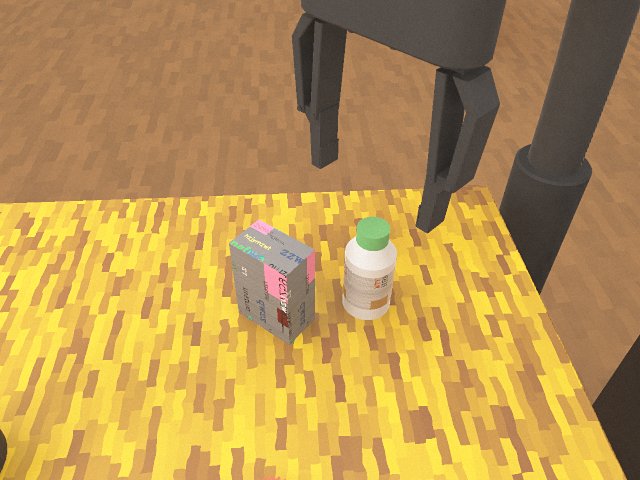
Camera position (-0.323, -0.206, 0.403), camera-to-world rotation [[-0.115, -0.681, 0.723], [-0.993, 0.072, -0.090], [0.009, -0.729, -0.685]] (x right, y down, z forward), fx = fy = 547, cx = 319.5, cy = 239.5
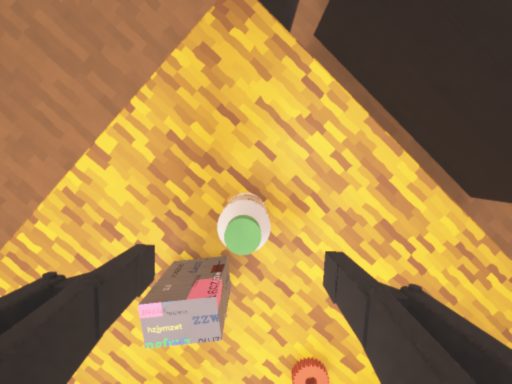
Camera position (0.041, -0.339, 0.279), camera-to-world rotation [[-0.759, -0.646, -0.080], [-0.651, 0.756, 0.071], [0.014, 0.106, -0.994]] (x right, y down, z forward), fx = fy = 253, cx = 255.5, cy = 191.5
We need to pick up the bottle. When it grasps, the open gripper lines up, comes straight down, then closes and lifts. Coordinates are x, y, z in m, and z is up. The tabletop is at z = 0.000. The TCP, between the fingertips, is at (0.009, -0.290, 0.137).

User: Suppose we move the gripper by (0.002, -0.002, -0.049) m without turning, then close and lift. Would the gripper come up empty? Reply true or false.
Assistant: false

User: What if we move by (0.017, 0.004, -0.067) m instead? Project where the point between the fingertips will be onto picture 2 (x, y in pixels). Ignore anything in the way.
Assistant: (225, 224)

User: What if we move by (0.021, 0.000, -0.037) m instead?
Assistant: (220, 227)

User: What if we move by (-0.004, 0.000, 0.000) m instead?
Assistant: (244, 268)

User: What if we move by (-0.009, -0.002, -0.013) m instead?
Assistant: (254, 263)
